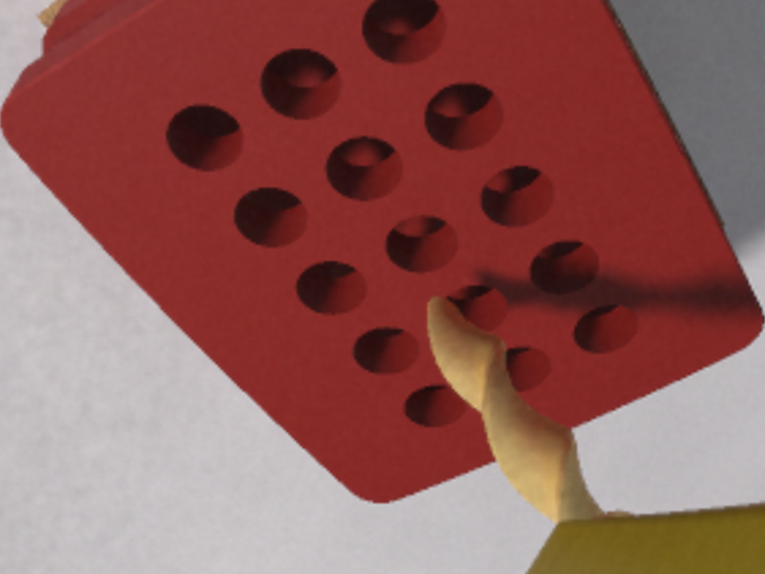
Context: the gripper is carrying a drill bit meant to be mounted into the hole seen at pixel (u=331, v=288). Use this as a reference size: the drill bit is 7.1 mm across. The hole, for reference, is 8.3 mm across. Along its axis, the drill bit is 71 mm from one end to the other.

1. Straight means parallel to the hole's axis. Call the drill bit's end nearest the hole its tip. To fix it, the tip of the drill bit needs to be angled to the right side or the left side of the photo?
It needs to be angled to the right side.
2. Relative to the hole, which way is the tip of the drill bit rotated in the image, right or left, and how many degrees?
Left, 13 degrees
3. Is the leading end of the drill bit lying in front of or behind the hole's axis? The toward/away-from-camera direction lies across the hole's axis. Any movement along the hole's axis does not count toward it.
In front
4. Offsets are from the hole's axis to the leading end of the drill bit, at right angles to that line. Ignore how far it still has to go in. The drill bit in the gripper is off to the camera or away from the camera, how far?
To the camera, 2 mm.
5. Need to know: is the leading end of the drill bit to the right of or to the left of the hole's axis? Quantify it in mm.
Right, 13 mm
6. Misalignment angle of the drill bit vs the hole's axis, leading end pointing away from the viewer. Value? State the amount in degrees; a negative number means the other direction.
14
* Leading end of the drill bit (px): x=448, y=320
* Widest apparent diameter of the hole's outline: 71 px
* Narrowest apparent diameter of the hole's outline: 53 px
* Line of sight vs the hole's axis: 41°
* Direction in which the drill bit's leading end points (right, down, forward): [-0.28, -0.24, 0.93]
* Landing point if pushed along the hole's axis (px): x=442, y=271
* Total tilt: 19°
